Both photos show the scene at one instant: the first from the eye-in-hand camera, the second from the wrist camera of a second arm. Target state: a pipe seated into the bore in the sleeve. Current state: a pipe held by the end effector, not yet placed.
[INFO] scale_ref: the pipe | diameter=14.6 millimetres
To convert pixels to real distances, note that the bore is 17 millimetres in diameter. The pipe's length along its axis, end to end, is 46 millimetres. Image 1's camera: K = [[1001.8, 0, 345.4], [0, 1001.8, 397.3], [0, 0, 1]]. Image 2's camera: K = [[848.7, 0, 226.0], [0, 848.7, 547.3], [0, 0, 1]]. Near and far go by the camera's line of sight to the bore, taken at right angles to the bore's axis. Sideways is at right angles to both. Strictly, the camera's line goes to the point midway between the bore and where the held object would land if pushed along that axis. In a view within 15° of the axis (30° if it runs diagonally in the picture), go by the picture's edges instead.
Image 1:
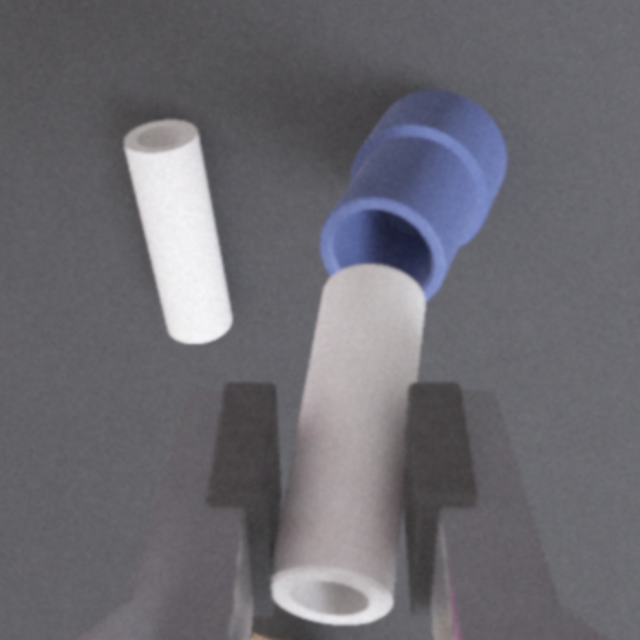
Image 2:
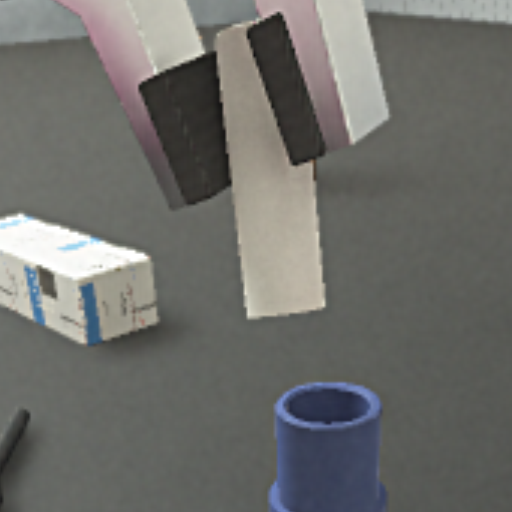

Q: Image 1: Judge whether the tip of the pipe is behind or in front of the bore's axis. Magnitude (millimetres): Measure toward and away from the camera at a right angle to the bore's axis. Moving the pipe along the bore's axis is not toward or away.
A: 9 mm in front
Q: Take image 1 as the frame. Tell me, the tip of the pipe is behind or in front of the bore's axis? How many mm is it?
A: 9 mm in front
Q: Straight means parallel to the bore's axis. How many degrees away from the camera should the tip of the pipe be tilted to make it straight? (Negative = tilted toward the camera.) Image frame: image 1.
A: 7°
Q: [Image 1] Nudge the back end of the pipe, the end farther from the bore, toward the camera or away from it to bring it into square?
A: Toward the camera
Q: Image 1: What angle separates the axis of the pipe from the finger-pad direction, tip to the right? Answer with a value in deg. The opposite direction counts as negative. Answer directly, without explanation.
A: 7
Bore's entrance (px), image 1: (380, 257)
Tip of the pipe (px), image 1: (373, 300)
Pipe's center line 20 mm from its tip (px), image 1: (356, 414)
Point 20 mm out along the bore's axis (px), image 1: (339, 328)
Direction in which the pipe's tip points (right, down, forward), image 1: [0.13, -0.80, 0.58]
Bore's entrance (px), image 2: (328, 403)
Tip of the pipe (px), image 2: (286, 311)
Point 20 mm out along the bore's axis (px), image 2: (329, 307)
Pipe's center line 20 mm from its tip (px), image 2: (274, 196)
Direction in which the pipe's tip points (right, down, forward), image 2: [0.13, 0.94, 0.32]
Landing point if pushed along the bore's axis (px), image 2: (288, 412)
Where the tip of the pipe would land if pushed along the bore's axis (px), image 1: (415, 225)
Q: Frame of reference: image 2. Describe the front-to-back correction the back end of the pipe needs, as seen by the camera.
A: Leaning toward the camera
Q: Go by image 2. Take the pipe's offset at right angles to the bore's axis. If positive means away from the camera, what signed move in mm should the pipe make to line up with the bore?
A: +4 mm
